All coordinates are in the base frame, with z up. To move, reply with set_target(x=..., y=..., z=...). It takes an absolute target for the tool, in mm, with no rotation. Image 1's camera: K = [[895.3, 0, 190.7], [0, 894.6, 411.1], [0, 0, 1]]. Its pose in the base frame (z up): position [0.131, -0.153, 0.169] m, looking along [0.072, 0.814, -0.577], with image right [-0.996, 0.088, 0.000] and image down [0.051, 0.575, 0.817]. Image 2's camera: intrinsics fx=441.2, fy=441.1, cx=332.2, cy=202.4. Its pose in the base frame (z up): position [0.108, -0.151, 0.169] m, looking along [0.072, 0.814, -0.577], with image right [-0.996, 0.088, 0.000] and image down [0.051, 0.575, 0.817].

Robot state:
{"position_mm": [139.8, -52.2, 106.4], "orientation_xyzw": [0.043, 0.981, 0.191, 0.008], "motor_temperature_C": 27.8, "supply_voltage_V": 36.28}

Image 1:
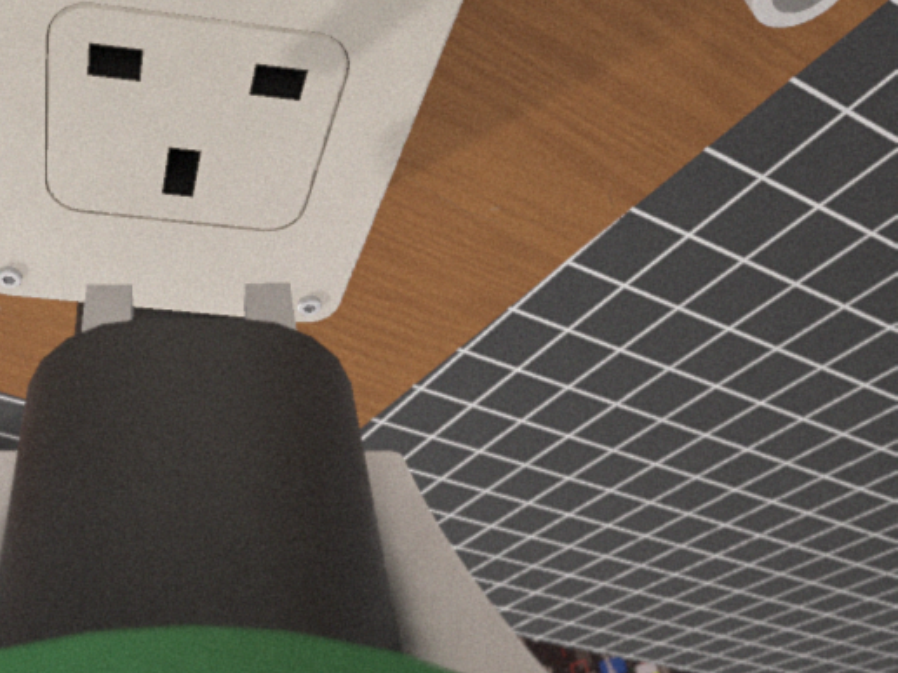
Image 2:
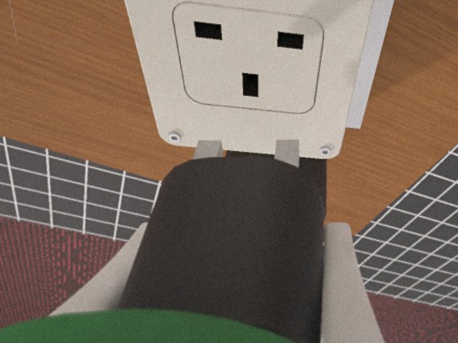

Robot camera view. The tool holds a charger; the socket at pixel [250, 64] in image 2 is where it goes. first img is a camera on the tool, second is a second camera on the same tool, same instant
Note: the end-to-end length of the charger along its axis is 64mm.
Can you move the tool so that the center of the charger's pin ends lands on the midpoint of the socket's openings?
set_target(x=137.9, y=-74.1, z=85.8)
